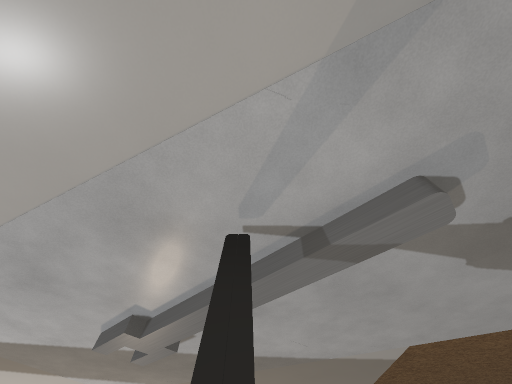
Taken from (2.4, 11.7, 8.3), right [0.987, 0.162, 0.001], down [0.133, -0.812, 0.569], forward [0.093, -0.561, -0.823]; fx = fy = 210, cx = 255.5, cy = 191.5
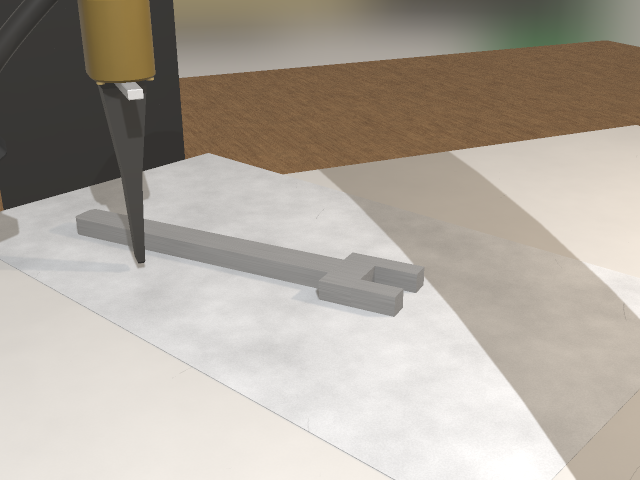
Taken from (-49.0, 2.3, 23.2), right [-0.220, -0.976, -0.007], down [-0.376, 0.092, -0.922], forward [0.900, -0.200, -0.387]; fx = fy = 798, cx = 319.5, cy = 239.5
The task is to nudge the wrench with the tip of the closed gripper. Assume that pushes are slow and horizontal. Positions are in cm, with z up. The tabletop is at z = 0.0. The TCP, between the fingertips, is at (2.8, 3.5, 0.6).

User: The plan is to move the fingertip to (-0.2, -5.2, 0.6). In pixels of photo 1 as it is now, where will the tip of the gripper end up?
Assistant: (184, 313)

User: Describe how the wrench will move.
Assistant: It slides along with almost no turn.
